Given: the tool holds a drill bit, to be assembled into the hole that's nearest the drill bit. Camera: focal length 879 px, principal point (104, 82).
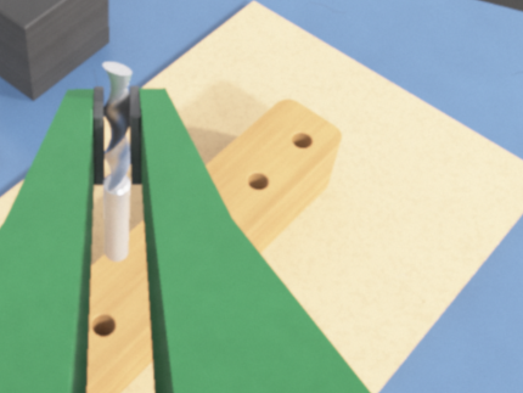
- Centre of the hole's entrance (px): (103, 324)
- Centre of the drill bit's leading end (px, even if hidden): (116, 252)
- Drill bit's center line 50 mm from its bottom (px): (116, 120)
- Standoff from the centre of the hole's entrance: 29 mm
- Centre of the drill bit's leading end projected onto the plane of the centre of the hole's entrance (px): (117, 311)
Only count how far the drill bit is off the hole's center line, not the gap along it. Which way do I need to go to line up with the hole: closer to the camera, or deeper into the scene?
Closer to the camera.
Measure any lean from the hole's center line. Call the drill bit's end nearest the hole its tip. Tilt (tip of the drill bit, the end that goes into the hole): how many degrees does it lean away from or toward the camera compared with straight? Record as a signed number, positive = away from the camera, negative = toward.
2°
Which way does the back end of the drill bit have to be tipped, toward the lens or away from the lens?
Away from the lens
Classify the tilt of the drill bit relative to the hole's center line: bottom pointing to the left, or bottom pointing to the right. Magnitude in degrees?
Left, 1°
